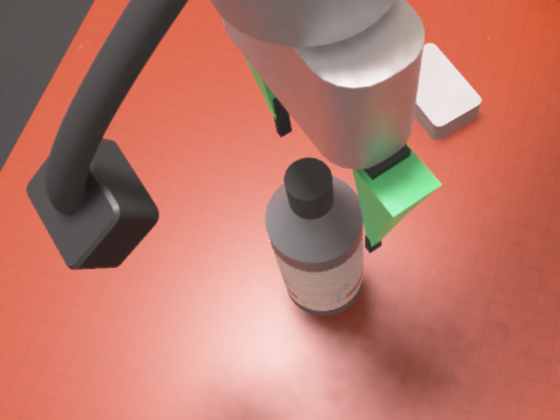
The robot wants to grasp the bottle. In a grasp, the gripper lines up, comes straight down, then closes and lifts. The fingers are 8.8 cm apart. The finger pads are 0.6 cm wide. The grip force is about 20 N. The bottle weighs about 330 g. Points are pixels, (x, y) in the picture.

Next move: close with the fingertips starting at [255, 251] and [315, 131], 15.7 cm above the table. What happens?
A finger catches its edge, and pushes it aside.
